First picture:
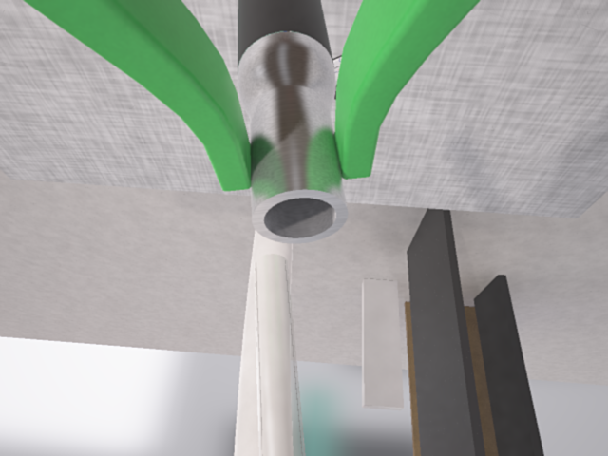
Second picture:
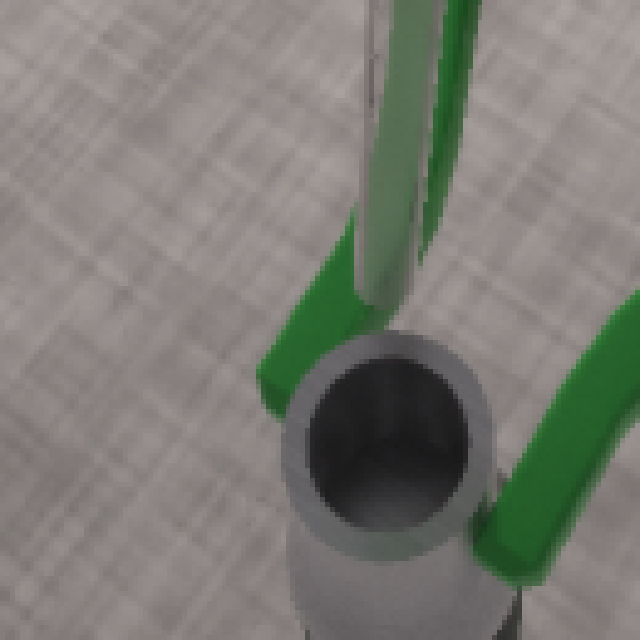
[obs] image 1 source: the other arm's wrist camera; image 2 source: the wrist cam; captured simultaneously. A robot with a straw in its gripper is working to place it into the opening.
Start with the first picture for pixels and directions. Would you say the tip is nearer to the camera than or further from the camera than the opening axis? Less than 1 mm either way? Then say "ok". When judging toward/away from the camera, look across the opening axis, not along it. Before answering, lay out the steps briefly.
The first picture: tip at (270, 263), opening at (300, 219)
The second picture: tip at (385, 277), opening at (387, 442)
Let g be the gap along the axis, d the offset away from the first picture's camera, and s the offset to the right in the first picture
s ≈ -6.3 mm
In the first picture it looks 7.2 mm out along the axis: 0.83 g + 0.55 d + 0.02 s = 7.2
In the second picture it looks 13.9 mm out along the axis: 0.23 g - 0.66 d - 0.71 s = 13.9
Solving: g = 14.9 mm, d = -9.1 mm
Answer: Nearer
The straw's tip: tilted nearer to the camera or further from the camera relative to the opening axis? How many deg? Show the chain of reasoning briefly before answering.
Tip at (270, 263)
20 mm back along its center line: (277, 379)
If it were straight, that would be at (276, 383)
The difference has a component of 2.8 px nearer to the camera
At about 1.46 px/mm, that's 2.8 / 1.46 = 1.9 mm
Its back end leans asin(1.9 / 20) = 5° that way, so its tip points further from the camera
Answer: 5 degrees further
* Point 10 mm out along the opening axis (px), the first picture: (304, 260)
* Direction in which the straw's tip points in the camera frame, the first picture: [-0.11, -0.79, 0.61]
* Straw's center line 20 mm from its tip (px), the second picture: (391, 188)
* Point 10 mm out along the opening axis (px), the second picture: (383, 415)
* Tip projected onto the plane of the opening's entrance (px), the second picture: (391, 324)
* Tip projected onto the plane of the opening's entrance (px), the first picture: (267, 196)
